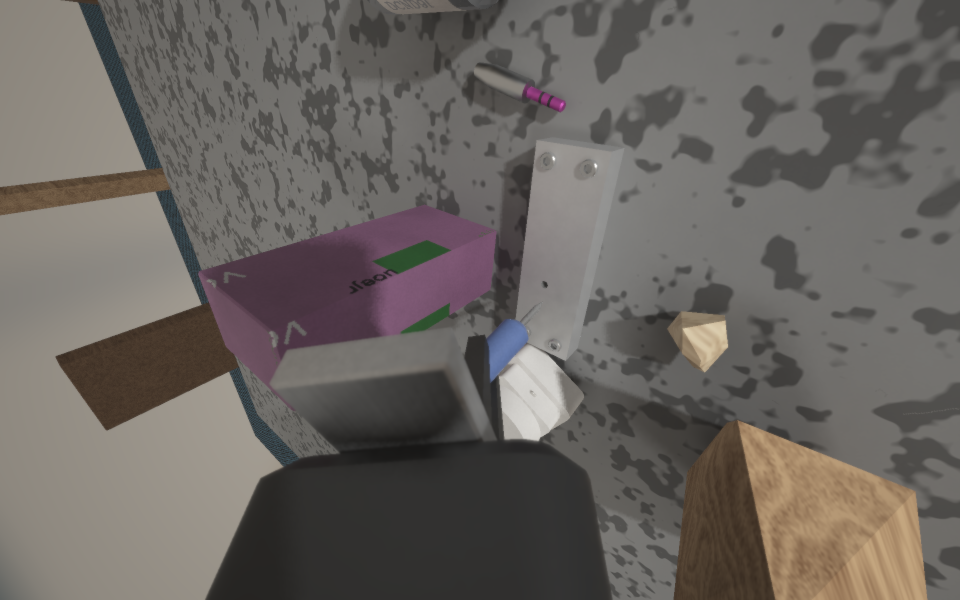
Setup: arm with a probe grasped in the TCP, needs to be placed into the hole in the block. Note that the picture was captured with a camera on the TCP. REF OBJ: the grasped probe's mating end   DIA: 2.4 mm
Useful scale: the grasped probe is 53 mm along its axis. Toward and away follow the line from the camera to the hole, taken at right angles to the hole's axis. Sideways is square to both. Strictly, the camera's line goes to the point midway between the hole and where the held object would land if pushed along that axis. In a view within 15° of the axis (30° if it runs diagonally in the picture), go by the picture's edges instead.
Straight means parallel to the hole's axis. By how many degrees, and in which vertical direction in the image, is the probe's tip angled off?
8° up
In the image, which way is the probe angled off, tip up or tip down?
Tip up
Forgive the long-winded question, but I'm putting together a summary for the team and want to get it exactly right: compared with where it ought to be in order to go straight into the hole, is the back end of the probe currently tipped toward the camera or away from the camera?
Away
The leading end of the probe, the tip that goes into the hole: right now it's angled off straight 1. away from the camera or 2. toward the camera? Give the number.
2
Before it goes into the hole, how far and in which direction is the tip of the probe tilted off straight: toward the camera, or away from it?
17° toward the camera
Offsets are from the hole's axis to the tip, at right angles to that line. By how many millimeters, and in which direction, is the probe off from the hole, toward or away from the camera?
1.4 mm toward the camera
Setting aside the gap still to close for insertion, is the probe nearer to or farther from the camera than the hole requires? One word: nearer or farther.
nearer
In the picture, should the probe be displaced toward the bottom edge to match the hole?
No
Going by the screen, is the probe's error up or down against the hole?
The error is down on the screen.
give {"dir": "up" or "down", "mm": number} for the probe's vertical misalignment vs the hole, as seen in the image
{"dir": "down", "mm": 4.7}
